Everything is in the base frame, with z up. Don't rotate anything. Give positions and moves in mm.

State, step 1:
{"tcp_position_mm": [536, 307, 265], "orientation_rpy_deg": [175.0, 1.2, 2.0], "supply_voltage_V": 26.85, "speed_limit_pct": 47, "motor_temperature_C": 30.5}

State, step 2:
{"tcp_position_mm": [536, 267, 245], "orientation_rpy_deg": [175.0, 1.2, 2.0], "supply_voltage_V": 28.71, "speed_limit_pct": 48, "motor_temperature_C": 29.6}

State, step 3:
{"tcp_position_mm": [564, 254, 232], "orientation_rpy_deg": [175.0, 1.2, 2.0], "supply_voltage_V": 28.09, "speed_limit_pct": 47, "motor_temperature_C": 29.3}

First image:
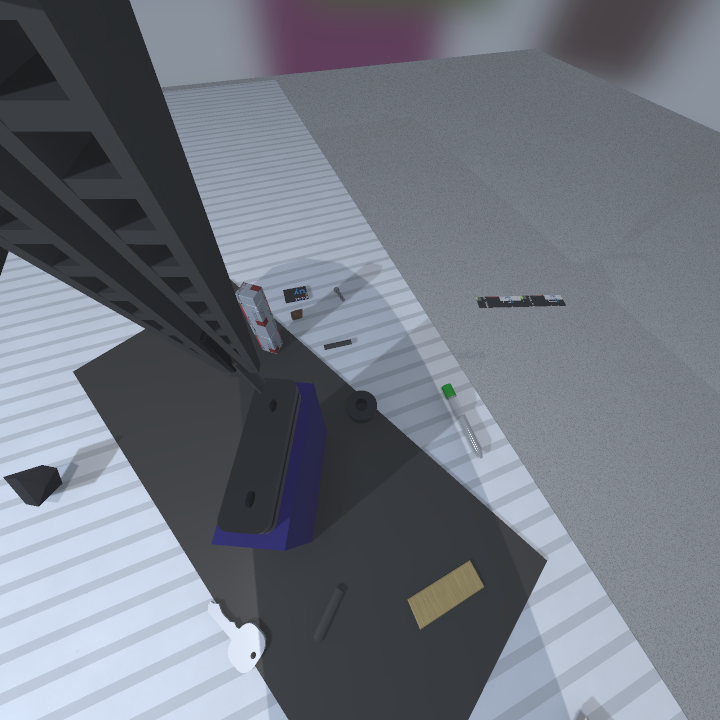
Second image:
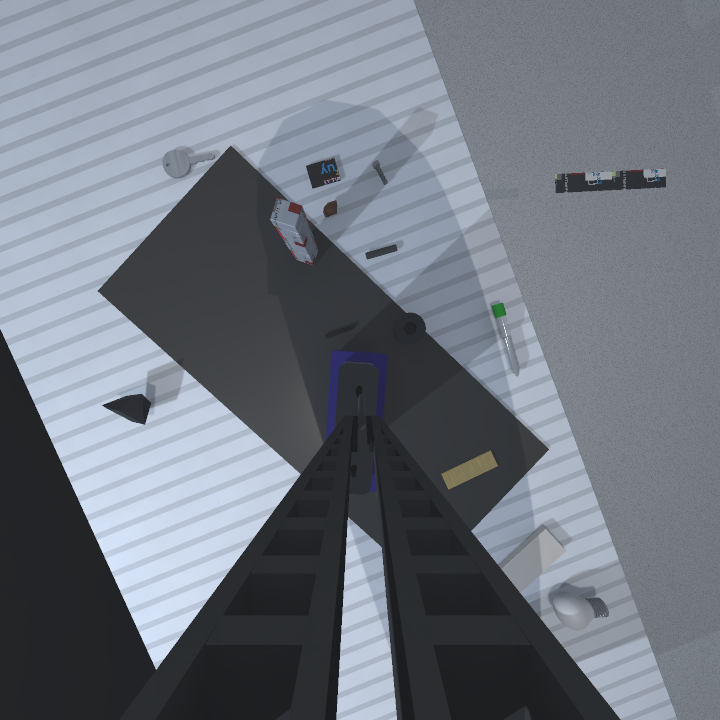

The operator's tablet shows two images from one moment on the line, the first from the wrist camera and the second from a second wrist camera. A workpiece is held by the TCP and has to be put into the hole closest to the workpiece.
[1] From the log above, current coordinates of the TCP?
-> [564, 254, 232]
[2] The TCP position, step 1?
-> [536, 307, 265]
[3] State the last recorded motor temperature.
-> 29.3 C
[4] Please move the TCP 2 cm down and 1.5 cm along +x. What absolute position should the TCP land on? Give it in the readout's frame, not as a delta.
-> [579, 254, 212]
